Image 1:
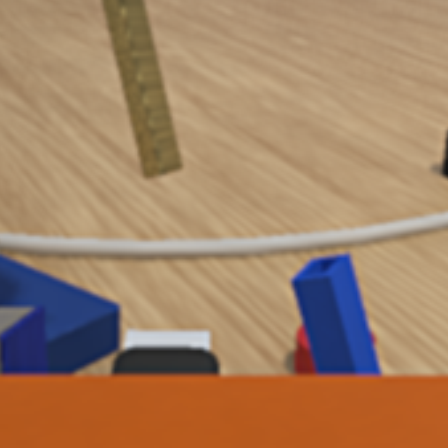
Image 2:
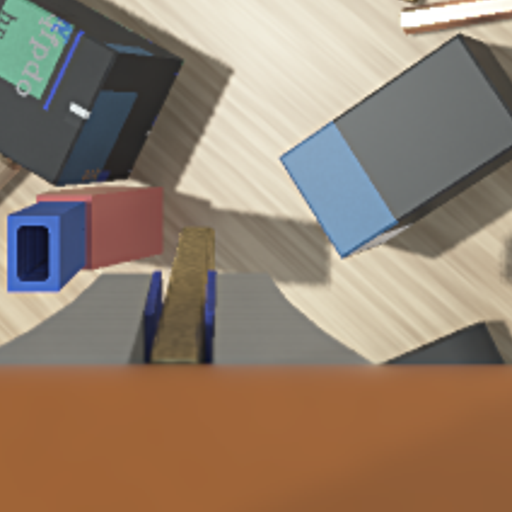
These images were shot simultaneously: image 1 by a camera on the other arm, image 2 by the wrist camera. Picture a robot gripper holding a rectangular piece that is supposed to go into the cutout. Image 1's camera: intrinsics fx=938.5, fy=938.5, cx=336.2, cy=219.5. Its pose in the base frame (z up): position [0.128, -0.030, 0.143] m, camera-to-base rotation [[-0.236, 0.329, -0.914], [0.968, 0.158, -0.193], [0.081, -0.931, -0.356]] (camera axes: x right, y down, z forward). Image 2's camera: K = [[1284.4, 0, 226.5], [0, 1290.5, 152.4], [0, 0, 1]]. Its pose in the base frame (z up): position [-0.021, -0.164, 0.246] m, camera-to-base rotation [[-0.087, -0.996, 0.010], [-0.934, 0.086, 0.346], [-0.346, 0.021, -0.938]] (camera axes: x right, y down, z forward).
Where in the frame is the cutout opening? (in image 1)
(320, 266)

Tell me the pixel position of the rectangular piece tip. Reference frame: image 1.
(164, 173)

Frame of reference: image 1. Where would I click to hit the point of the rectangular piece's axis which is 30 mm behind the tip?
(127, 18)

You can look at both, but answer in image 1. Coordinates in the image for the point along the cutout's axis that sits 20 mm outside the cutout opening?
(293, 166)

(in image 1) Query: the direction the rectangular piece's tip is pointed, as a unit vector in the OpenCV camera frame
[0.20, 0.97, 0.15]

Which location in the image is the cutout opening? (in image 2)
(33, 253)

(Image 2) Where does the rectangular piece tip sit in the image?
(198, 256)

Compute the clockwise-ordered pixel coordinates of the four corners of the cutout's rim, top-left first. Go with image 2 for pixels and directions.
(16, 225), (48, 225), (49, 281), (17, 281)

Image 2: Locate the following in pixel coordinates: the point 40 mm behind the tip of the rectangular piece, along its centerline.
(185, 336)

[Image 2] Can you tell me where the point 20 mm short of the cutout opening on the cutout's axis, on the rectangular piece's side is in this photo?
(11, 268)

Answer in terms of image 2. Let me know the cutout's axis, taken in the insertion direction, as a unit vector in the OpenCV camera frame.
[0.00, -0.02, 1.00]

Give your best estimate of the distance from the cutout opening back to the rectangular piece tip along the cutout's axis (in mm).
23.7 mm

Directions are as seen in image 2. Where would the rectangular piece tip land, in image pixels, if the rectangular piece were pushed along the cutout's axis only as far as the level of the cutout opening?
(201, 241)

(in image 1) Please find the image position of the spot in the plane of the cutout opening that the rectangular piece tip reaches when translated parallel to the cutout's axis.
(199, 286)

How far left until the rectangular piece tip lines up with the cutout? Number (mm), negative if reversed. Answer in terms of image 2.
26.0

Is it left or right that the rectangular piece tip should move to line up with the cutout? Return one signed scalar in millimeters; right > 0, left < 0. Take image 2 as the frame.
-26.0

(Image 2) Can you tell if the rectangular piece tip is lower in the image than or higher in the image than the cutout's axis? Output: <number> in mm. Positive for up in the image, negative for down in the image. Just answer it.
1.9

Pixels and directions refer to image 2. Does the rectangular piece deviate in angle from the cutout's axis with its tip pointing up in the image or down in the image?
Up

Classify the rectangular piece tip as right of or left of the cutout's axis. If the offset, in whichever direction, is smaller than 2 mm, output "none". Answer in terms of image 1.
Left
